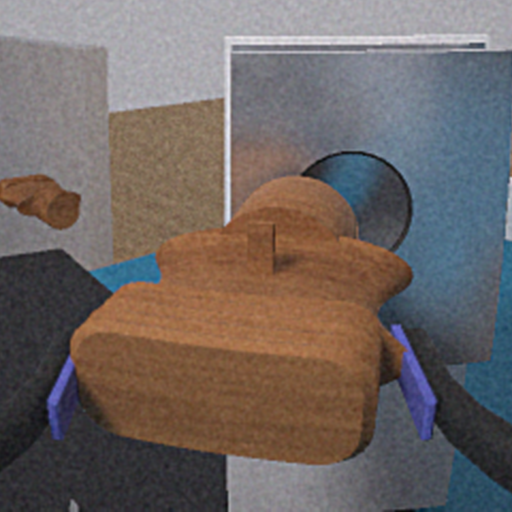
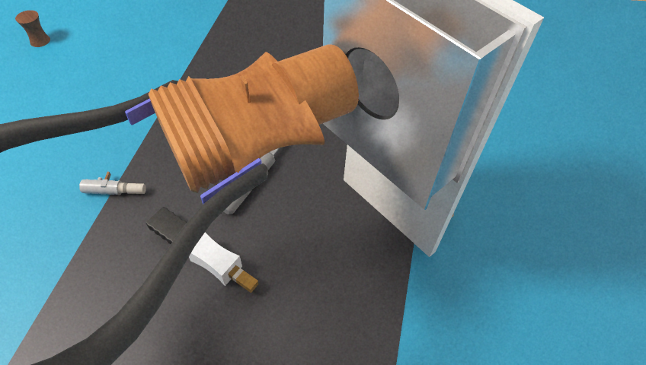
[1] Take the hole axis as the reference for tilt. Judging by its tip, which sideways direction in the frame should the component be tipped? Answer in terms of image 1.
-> Left

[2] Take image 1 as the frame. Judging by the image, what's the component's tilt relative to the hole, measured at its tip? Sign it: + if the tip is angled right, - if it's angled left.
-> 13.1°

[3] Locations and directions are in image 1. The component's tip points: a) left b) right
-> b

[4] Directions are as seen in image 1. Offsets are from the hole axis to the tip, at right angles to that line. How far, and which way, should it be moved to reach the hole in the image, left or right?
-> 13.8 mm right

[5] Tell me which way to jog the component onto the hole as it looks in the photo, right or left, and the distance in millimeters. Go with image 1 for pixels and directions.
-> Right, 13.8 millimeters

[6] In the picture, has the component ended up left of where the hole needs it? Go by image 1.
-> Yes
